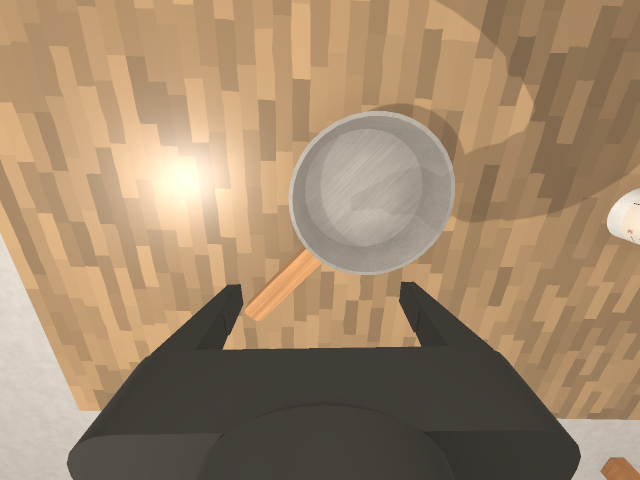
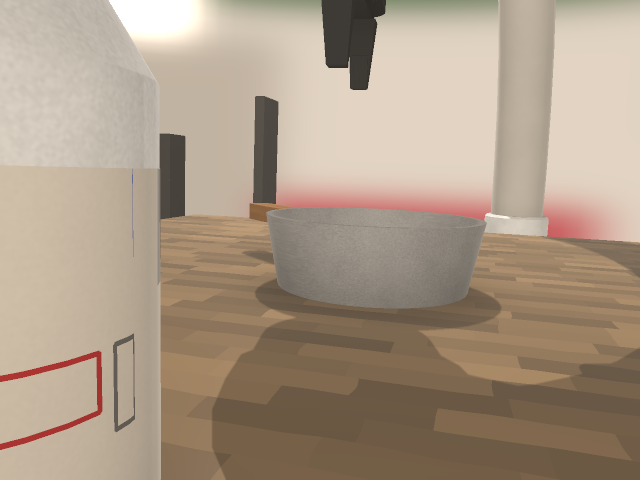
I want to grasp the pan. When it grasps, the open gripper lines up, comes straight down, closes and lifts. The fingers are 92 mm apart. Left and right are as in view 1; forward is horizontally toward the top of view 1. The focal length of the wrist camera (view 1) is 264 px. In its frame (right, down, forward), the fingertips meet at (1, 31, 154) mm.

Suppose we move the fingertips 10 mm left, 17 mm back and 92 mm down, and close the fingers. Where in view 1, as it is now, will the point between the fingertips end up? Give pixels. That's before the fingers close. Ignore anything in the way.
(309, 253)

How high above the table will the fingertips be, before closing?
53 mm

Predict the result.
The fingers miss it, and close on air.

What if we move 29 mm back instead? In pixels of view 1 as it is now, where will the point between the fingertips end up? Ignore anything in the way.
(321, 332)

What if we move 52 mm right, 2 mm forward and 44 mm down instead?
(391, 256)
